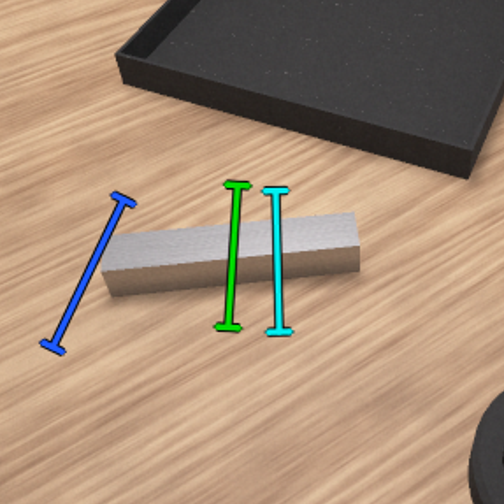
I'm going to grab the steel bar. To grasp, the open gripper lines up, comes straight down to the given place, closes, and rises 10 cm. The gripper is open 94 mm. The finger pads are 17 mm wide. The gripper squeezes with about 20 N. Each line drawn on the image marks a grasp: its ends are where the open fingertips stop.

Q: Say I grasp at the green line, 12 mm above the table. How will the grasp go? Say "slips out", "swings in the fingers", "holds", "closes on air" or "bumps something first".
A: holds
